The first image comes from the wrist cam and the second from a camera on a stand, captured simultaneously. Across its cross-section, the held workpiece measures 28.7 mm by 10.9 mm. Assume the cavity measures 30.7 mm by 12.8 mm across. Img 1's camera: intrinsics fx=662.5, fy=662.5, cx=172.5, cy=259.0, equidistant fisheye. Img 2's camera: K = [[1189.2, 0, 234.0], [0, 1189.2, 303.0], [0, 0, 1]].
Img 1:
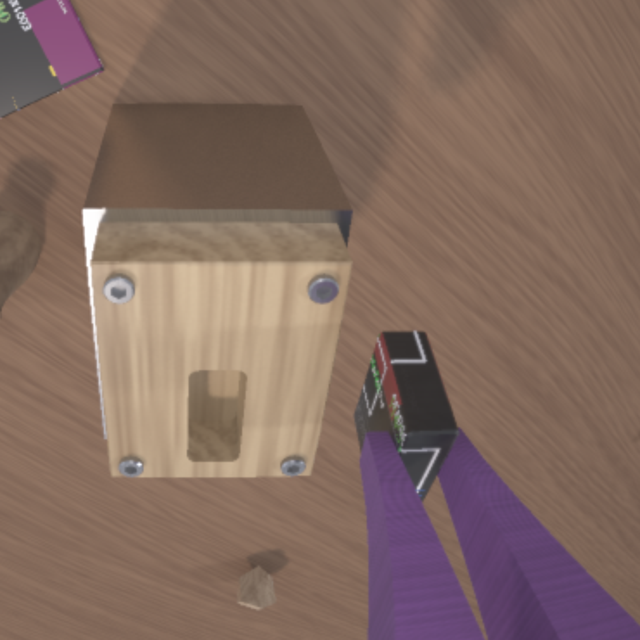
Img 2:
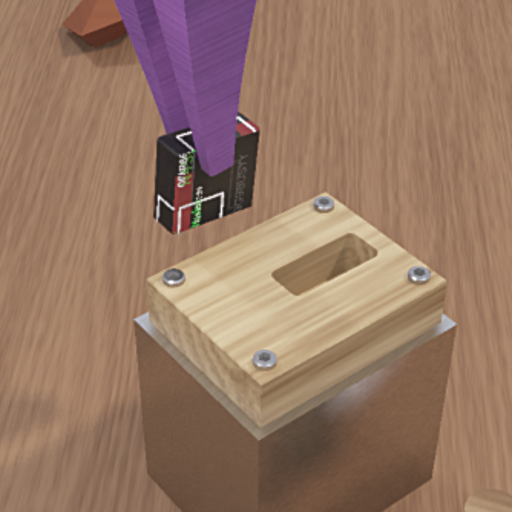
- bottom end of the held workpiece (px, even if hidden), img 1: (388, 376)
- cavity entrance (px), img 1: (215, 419)
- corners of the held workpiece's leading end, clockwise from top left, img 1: (381, 331), (424, 331), (394, 414), (354, 415)
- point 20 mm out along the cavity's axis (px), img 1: (218, 487)
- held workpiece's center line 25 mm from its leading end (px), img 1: (411, 468)
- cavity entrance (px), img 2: (325, 263)
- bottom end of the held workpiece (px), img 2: (203, 212)
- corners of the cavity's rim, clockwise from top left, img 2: (267, 273), (351, 230), (381, 253), (297, 298)
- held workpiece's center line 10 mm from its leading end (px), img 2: (205, 183)
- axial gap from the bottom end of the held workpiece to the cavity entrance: 1.5 mm
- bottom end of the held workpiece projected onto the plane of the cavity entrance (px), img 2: (203, 216)
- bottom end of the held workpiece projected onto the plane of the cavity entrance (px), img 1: (386, 371)
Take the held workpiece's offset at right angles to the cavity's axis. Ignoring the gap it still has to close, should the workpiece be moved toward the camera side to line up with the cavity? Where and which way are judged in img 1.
No
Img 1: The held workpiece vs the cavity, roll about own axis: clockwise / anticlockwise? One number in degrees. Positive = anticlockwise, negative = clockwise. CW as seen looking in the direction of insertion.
-1
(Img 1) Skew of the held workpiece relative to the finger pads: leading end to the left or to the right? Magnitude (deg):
right, 2°
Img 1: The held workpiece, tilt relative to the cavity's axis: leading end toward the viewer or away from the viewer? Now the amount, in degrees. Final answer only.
toward, 5°
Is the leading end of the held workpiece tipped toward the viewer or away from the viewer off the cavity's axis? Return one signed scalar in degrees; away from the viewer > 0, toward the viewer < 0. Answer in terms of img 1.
-5
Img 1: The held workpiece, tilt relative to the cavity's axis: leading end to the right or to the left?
right
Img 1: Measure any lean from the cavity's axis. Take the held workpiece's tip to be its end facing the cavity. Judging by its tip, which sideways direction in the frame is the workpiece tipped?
Right
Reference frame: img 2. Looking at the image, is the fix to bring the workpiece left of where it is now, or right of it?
The fix is to bring it right.
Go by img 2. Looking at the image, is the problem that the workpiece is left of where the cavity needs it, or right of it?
It's left of it.
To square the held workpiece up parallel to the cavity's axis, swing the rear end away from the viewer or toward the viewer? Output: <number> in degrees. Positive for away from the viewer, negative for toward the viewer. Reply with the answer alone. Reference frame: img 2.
-3
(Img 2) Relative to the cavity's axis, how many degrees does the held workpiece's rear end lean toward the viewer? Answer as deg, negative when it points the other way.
-3
